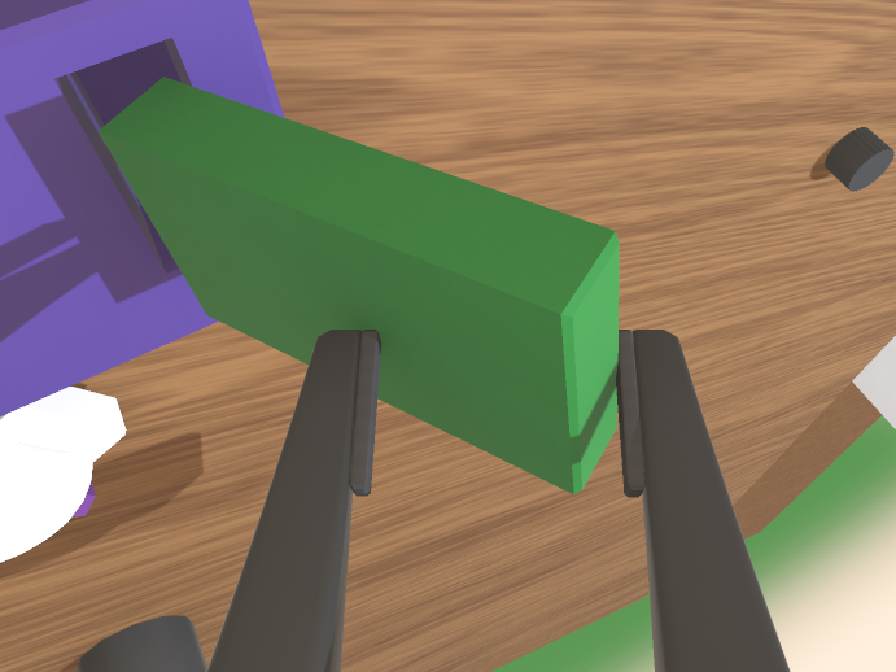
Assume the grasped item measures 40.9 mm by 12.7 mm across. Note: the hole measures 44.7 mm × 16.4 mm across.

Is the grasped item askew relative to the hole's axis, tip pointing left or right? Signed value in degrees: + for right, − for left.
-31
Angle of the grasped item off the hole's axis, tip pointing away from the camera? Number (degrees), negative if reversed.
8
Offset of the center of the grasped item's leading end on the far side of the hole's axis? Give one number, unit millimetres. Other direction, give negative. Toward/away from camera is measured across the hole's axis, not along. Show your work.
Tip at (183, 205), hole at (169, 169)
Gap along the axis ≈ 5.5 mm
Pushed straight in, it lands at (173, 182)
Its miss has a component of 13.6 px away from the camera
Scale that way ≈ 4.73 px/mm
Offset = 13.6 / 4.73 = 2.9 mm
Final answer: 2.9
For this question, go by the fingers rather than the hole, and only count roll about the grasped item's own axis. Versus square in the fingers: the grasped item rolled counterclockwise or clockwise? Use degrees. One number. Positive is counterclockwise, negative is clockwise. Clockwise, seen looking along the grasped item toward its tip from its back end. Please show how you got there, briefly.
Across its tip, its midline runs from (158, 228) to (206, 183)
Square in the fingers, that would run from (156, 223) to (208, 188)
So it's rolled about 11° counterclockwise
Final answer: 11
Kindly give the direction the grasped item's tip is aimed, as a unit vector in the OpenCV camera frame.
[-0.85, -0.34, 0.41]
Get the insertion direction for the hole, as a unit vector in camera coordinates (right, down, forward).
[-0.47, -0.71, 0.52]
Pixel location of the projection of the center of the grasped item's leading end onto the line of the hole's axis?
(179, 192)
